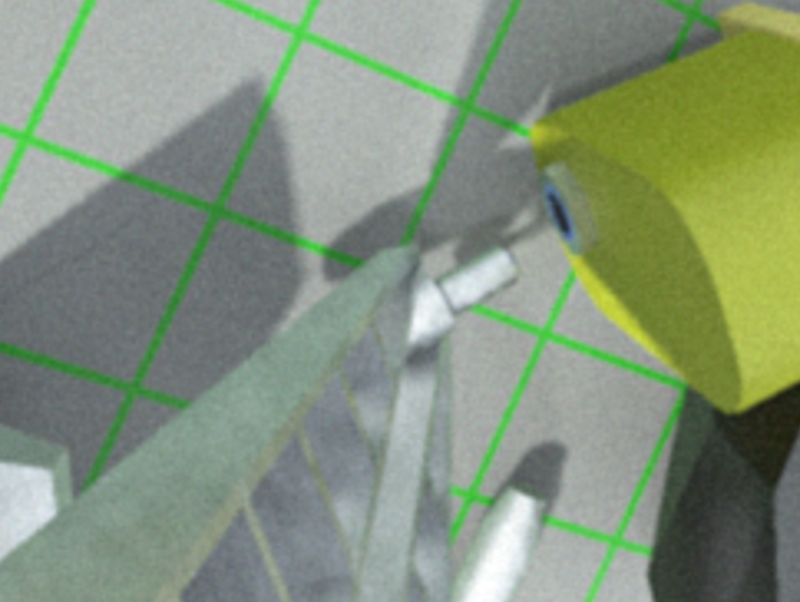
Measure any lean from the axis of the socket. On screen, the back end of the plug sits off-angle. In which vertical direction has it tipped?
Down
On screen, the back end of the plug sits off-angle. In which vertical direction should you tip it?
Up
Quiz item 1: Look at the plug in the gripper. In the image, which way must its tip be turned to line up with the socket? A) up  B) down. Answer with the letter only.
B
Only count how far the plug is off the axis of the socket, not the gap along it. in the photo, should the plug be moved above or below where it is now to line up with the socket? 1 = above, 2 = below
1
